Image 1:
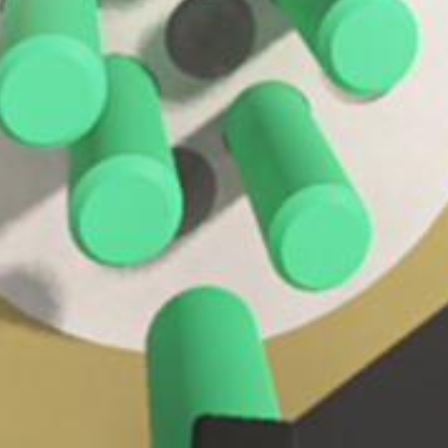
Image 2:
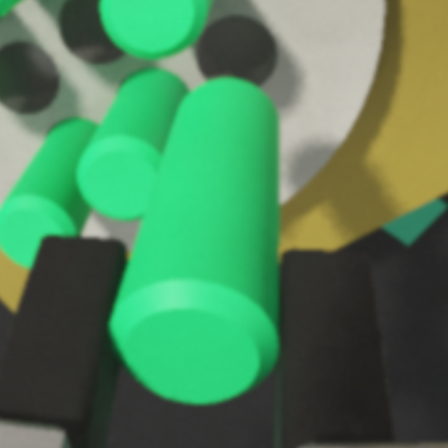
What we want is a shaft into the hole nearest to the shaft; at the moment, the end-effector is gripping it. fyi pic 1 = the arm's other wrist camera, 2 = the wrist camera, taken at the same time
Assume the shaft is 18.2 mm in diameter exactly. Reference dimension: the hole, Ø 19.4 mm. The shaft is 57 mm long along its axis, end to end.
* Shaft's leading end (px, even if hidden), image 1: (200, 334)

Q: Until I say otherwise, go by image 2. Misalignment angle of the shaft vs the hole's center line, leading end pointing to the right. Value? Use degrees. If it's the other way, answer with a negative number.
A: 1

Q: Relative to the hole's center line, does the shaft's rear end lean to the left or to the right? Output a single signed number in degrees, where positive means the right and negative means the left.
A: -1
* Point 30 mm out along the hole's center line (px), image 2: (230, 99)
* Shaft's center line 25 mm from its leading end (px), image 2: (216, 196)
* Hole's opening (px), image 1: (171, 193)
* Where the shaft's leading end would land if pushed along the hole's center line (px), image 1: (170, 193)
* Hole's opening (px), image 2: (236, 54)
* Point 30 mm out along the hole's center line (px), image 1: (191, 289)
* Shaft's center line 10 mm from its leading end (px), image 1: (207, 379)

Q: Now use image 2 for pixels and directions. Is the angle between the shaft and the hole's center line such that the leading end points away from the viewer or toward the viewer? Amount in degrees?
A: 3 deg toward

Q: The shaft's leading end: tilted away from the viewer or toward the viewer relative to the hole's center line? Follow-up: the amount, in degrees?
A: 3 deg toward
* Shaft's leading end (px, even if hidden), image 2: (228, 122)
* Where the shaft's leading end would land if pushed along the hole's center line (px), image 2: (237, 55)

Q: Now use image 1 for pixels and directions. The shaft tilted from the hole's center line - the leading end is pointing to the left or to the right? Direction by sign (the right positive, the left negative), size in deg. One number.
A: 2

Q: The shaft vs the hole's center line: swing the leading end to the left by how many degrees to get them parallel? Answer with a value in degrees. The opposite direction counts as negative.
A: 2
